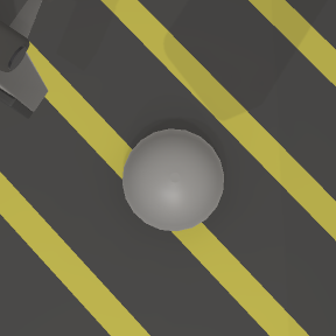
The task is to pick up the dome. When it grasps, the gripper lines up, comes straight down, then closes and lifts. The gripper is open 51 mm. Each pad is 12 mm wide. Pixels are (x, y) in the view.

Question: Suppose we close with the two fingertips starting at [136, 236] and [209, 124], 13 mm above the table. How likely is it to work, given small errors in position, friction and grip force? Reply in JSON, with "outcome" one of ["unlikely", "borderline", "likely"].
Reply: {"outcome": "unlikely"}
